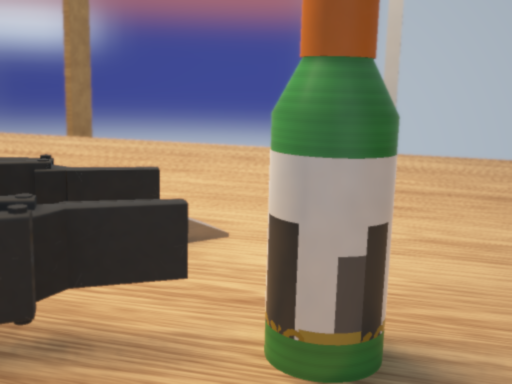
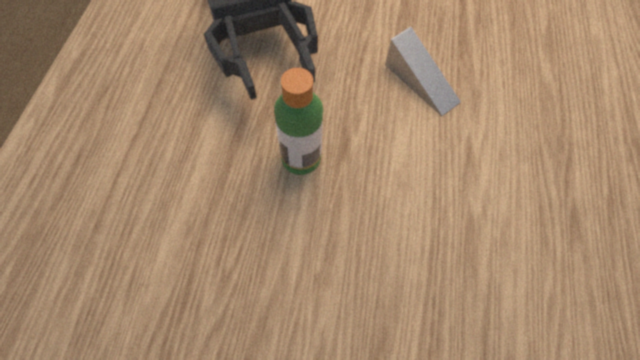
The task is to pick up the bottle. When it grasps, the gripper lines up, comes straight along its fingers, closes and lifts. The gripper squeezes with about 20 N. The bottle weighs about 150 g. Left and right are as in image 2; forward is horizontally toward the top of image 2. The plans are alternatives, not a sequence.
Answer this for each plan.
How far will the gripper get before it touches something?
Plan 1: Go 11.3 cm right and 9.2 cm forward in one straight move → All the way
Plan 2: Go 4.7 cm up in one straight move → All the way
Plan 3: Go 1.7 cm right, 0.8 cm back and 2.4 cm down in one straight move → All the way
